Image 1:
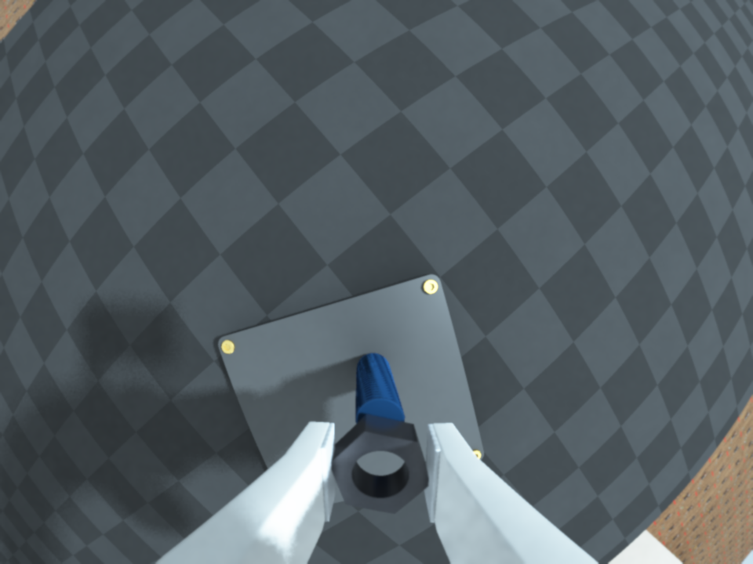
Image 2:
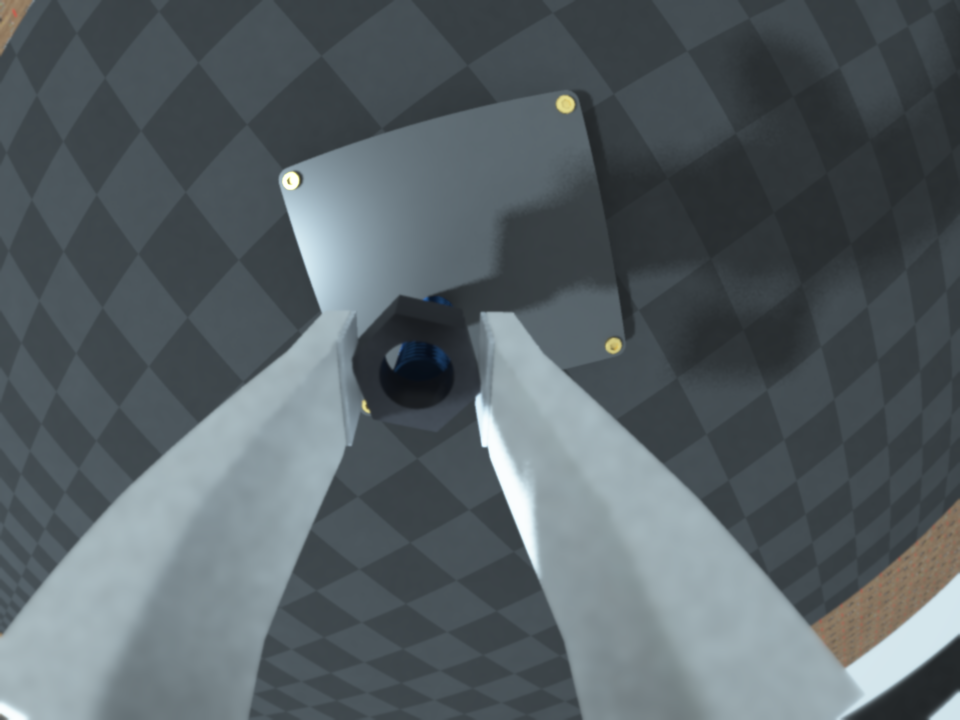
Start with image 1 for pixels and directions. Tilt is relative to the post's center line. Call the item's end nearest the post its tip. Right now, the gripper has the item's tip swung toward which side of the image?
Right
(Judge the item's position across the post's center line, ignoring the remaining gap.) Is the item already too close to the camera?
No
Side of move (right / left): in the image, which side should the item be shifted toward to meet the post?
Right
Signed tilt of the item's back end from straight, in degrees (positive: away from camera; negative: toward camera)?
-2.4°
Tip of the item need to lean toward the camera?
Yes
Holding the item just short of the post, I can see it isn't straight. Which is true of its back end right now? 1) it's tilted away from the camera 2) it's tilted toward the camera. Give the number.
2
